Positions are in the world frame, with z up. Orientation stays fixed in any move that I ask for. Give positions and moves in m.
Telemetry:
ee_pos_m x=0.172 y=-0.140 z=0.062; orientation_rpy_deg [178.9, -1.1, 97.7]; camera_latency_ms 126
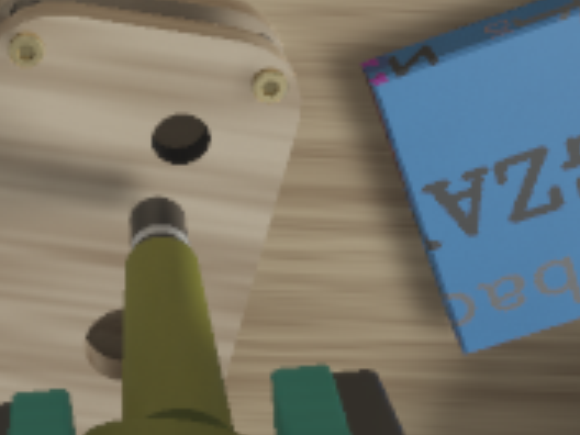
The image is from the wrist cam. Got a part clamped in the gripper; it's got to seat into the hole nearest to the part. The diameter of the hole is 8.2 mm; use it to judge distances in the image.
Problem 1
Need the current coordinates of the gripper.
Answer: x=0.172 y=-0.140 z=0.062

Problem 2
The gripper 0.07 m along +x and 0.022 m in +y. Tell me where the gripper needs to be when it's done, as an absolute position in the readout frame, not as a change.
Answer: x=0.242 y=-0.118 z=0.062

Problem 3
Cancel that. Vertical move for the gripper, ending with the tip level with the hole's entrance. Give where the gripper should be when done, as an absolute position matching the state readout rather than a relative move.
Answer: x=0.172 y=-0.140 z=0.056
